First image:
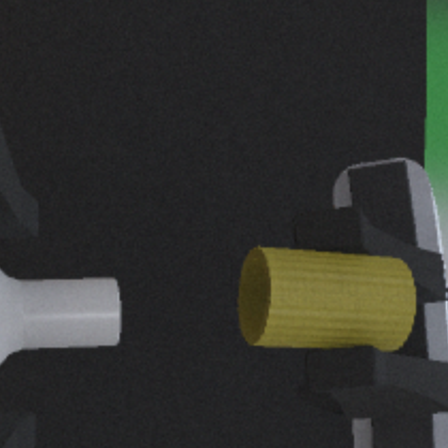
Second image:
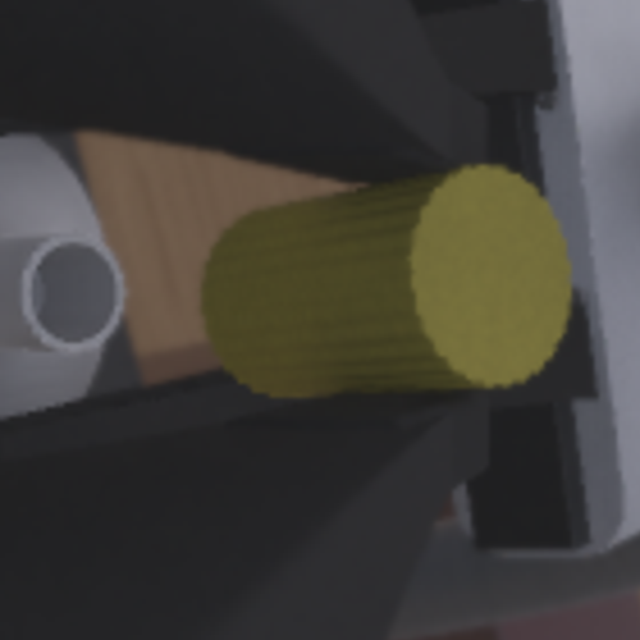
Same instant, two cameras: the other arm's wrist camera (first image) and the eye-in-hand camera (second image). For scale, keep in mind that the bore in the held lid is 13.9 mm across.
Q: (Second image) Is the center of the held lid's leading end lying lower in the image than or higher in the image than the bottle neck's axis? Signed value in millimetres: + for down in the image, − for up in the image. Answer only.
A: +0.9

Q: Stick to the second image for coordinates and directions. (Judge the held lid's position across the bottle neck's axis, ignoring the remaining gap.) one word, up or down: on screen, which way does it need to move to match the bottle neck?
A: up

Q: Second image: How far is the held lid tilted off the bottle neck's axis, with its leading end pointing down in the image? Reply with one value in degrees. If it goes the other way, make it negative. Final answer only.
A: +4.3

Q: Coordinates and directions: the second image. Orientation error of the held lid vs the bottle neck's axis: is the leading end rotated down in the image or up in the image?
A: Down

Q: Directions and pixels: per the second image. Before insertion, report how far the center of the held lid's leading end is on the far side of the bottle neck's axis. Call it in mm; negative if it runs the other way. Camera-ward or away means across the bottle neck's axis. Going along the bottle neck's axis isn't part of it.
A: +8.6

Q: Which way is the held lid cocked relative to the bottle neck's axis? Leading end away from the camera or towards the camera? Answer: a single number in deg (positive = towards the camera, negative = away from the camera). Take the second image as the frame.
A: -0.1
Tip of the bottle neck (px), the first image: (114, 311)
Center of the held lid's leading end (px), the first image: (253, 296)
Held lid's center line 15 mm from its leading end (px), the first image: (327, 300)
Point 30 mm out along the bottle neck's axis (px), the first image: (265, 307)
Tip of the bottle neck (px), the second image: (74, 292)
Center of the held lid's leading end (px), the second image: (279, 302)
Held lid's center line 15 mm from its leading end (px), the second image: (380, 289)
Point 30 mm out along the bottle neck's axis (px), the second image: (238, 292)
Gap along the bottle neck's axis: 24.6 mm
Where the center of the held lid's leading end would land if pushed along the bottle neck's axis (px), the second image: (144, 301)
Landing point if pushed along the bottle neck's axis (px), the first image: (122, 299)
